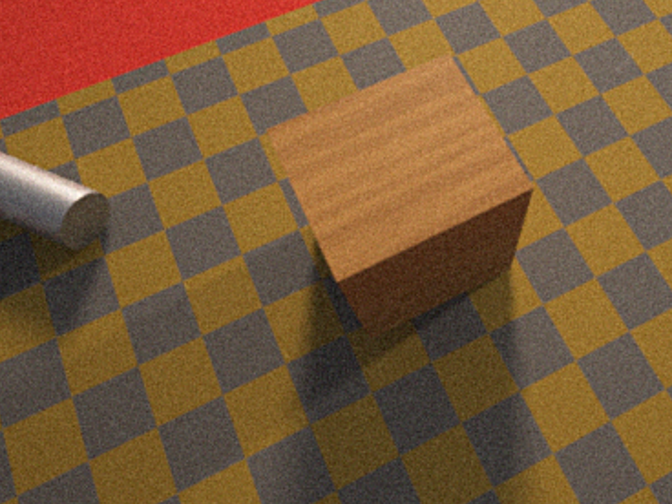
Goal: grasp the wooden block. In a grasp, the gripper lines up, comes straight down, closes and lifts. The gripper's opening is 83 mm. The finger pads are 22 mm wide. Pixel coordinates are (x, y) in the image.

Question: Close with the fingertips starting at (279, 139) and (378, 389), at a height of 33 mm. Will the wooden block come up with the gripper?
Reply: Yes.
